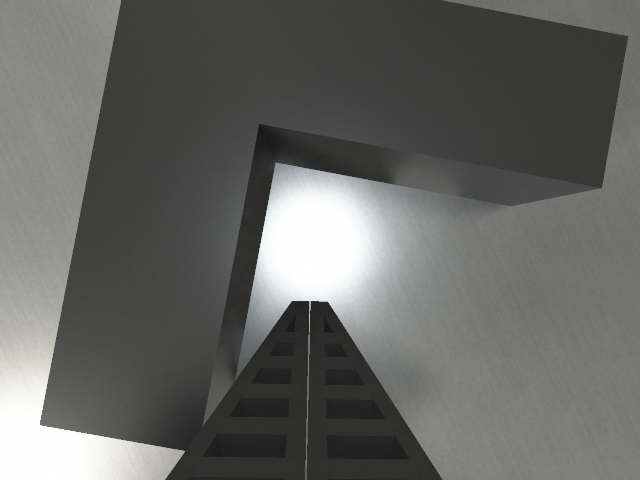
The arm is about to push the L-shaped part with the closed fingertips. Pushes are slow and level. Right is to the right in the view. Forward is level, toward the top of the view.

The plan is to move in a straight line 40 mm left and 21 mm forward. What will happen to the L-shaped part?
It slides, and turns clockwise by about 40° (seen from above).
